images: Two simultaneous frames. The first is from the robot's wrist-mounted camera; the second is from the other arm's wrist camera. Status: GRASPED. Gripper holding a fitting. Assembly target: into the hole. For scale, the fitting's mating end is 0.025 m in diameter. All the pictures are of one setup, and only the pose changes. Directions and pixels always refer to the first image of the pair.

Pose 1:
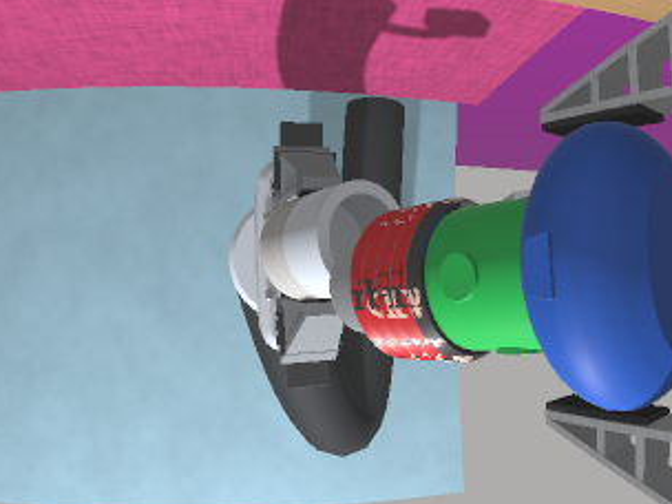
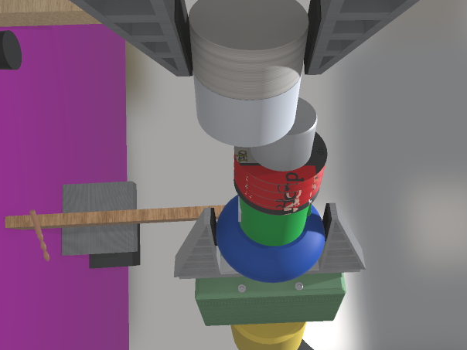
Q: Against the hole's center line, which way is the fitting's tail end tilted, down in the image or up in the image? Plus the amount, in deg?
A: Up, 0.2°
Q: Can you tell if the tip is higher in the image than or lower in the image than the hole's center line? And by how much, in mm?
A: Lower, 14.3 mm
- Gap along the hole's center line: 7.1 mm

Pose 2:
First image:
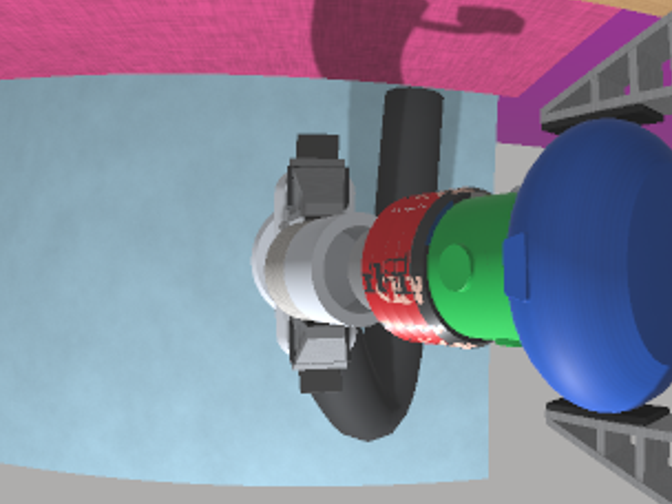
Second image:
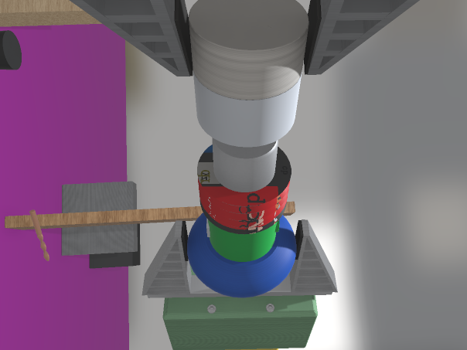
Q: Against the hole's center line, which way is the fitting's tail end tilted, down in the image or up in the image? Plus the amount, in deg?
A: 0.0°
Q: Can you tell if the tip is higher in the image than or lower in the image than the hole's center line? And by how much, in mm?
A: 0.0 mm
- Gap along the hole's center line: 11.6 mm

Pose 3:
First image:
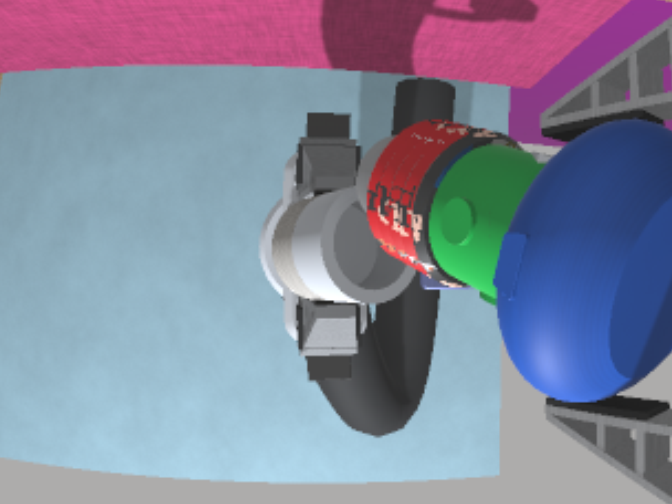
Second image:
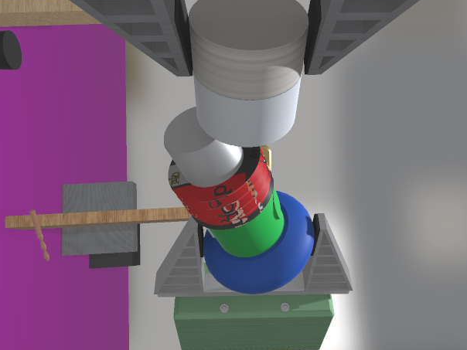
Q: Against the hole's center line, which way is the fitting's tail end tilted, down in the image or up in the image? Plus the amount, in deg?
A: Down, 19.1°
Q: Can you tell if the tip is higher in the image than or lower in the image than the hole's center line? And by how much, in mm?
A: Higher, 17.8 mm
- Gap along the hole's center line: 5.7 mm

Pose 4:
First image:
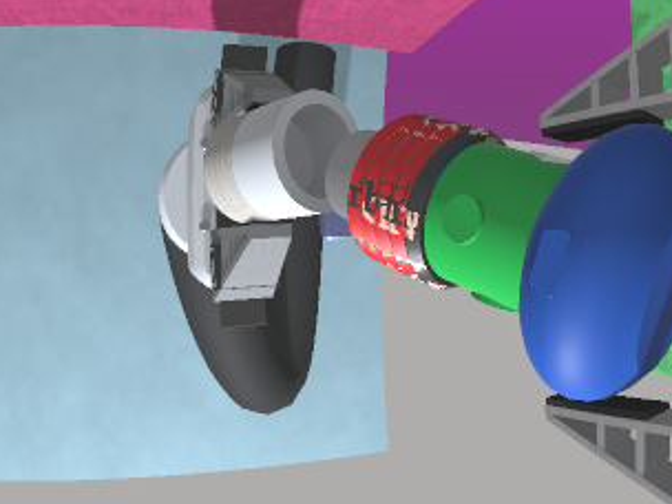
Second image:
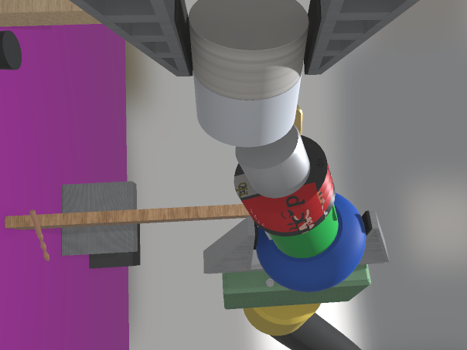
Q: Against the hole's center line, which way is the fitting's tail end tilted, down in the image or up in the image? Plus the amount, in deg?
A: Down, 18.1°
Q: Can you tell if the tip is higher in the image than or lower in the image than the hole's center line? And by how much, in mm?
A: Lower, 8.5 mm
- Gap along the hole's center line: 10.0 mm

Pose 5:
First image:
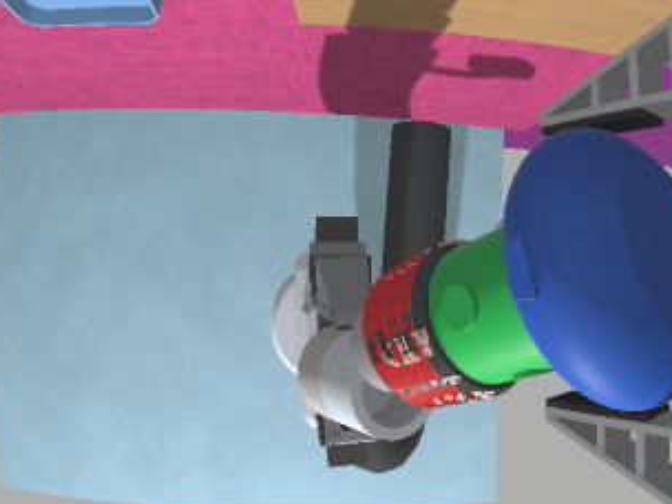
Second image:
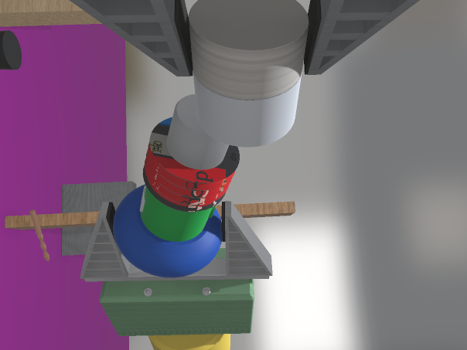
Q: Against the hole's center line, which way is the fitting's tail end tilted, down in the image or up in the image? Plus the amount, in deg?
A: Up, 16.4°
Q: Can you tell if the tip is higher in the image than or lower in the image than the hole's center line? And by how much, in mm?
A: Higher, 10.5 mm
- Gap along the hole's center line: 11.6 mm
